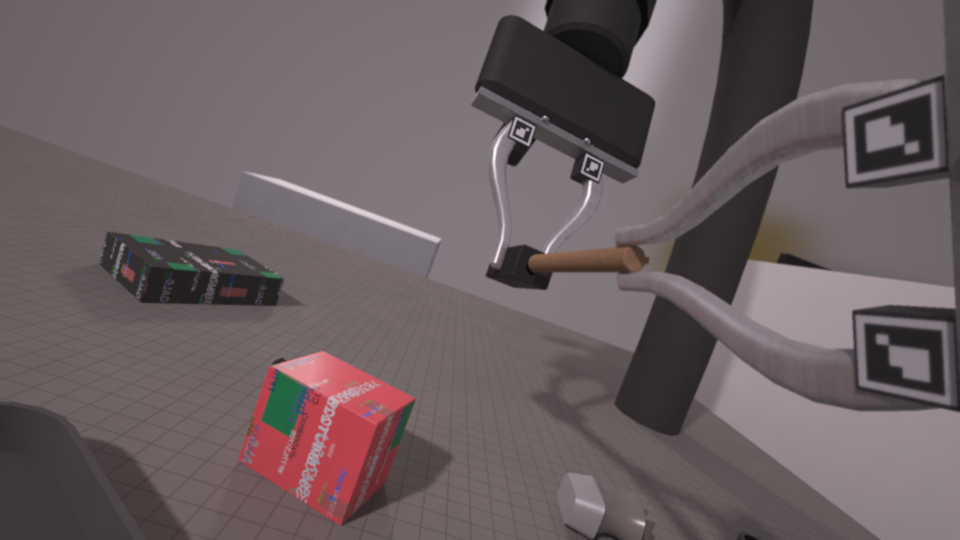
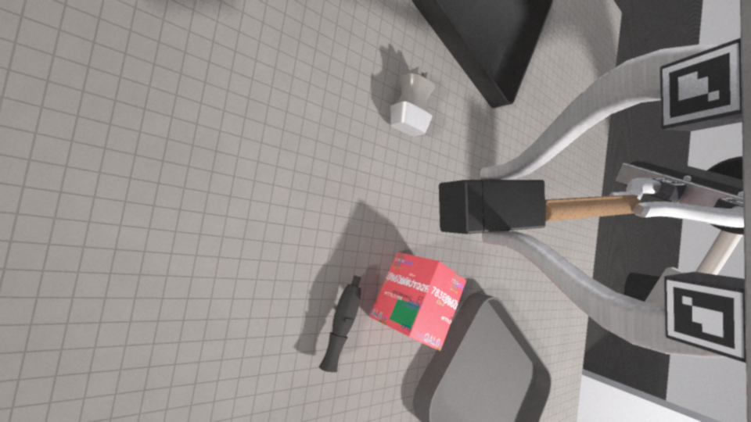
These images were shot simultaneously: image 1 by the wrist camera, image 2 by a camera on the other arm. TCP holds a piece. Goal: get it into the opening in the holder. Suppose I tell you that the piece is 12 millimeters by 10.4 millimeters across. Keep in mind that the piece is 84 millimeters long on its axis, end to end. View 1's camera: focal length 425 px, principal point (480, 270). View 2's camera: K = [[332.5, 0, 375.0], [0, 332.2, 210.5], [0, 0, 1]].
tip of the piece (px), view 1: (536, 263)
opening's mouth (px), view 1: (535, 267)
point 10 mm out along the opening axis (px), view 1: (542, 267)
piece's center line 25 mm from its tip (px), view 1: (558, 262)
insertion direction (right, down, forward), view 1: [-0.31, 0.01, 0.95]
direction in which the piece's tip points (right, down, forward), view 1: [-0.32, 0.01, 0.95]
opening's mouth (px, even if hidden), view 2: (528, 204)
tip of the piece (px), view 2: (542, 212)
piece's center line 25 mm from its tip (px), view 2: (573, 210)
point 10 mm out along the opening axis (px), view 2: (541, 203)
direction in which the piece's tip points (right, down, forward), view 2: [-0.91, 0.05, -0.42]
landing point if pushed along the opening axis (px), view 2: (528, 213)
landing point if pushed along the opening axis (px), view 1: (528, 264)

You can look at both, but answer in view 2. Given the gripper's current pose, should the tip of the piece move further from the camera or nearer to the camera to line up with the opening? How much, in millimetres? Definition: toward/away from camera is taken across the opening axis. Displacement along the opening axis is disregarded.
0 mm

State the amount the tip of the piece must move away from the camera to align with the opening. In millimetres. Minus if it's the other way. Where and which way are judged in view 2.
0

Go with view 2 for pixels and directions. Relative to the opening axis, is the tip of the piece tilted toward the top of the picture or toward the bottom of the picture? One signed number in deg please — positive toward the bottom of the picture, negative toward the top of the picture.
1

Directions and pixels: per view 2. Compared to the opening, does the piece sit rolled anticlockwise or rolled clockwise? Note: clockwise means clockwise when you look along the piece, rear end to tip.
anticlockwise

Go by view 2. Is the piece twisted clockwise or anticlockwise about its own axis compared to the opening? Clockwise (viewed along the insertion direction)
anticlockwise

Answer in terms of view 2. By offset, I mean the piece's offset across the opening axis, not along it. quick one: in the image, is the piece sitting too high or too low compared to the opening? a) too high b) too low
b

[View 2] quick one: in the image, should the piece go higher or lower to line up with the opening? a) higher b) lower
a
